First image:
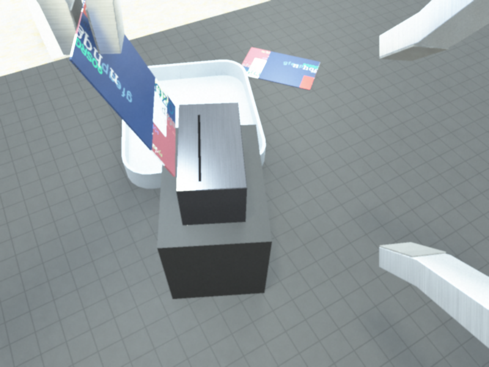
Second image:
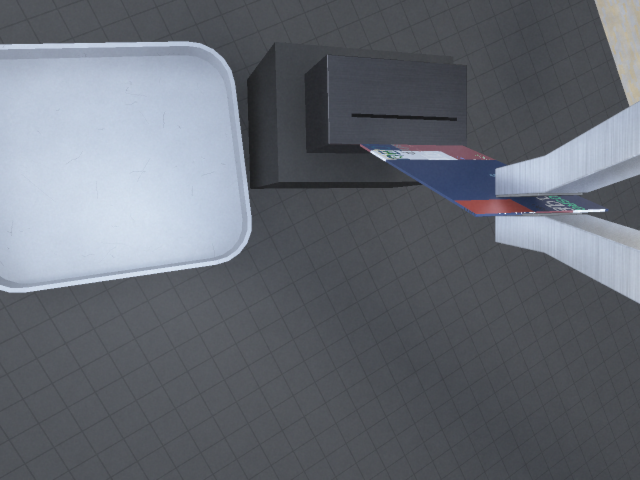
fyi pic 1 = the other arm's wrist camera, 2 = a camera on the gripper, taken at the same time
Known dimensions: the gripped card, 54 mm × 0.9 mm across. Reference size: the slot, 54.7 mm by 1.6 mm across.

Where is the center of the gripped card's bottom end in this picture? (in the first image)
(174, 139)
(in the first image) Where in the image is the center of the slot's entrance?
(199, 146)
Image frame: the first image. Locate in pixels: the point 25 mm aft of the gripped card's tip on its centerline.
(153, 111)
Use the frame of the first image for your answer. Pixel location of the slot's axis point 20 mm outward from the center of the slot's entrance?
(197, 121)
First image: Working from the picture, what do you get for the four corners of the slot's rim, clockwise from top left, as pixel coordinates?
(197, 115), (200, 115), (201, 180), (198, 180)
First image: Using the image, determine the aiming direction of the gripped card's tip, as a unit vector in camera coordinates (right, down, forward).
[0.33, 0.51, 0.79]
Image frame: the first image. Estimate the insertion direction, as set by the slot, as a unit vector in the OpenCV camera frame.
[-0.02, 0.61, 0.79]
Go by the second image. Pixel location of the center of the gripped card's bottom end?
(413, 145)
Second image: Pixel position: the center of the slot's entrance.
(406, 117)
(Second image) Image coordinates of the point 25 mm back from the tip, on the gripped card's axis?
(442, 160)
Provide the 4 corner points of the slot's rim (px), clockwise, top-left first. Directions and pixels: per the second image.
(352, 113), (455, 117), (455, 120), (352, 117)
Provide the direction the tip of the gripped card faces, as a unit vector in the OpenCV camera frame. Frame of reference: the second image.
[-0.35, -0.41, 0.84]
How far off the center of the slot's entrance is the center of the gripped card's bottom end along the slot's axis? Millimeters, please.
7 mm
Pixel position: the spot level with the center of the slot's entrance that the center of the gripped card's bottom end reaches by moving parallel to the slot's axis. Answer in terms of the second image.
(406, 147)
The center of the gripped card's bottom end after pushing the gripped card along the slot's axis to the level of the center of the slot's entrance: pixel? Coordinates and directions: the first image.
(176, 147)
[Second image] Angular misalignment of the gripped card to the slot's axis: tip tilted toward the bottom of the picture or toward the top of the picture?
Up
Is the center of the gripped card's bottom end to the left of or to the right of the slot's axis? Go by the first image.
Left
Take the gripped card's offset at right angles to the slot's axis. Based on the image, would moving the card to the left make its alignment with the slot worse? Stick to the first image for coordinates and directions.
Yes
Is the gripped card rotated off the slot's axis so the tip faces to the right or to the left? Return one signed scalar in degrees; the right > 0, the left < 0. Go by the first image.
+21.1
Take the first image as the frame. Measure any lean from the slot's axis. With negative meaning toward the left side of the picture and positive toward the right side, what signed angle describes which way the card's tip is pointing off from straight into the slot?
+21.1°
